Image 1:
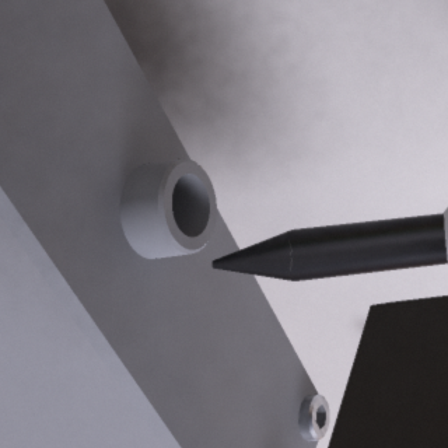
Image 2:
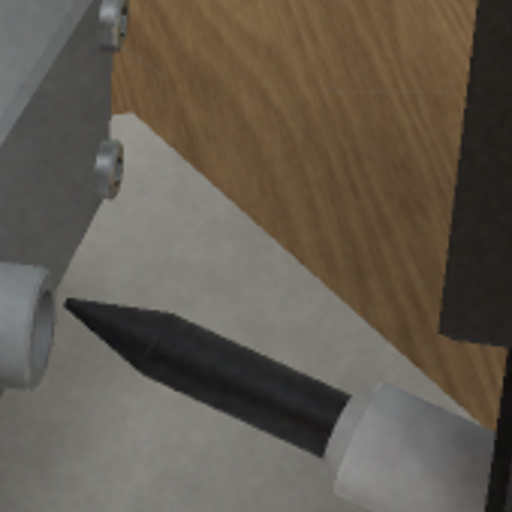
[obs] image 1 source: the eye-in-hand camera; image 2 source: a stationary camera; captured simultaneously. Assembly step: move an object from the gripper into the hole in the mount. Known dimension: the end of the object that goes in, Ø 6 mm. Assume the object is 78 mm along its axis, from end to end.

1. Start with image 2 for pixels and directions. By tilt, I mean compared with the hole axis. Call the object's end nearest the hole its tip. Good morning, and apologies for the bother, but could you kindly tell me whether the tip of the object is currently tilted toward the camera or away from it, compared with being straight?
Away
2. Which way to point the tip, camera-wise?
Toward the camera.
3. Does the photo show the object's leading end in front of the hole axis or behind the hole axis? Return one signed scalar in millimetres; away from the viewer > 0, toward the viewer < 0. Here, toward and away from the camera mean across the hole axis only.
-7
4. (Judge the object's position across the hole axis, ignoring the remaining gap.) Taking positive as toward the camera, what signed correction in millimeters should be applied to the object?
-7 mm
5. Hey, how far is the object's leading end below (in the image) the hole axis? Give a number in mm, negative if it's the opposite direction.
-3
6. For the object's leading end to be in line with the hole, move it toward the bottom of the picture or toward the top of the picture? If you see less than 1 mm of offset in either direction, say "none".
Down
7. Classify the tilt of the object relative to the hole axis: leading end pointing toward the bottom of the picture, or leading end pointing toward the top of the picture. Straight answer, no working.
Up
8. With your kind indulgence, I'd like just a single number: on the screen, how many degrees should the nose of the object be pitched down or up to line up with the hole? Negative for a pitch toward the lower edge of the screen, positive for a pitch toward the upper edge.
-16.5°
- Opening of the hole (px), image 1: x=191, y=205
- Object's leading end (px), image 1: x=213, y=264
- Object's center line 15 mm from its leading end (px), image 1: x=347, y=249
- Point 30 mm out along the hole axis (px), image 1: x=435, y=171
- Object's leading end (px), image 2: x=66, y=302
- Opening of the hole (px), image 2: x=42, y=330
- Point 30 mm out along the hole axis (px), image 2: x=373, y=375
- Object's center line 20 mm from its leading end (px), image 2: x=272, y=397
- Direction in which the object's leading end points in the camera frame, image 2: [-0.89, -0.42, 0.16]
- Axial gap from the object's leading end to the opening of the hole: 3 mm
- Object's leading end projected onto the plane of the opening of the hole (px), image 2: x=31, y=297
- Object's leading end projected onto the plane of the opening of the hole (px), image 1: x=188, y=267
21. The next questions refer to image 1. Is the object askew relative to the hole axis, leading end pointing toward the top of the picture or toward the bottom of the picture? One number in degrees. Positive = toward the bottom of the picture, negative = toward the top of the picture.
-1.6
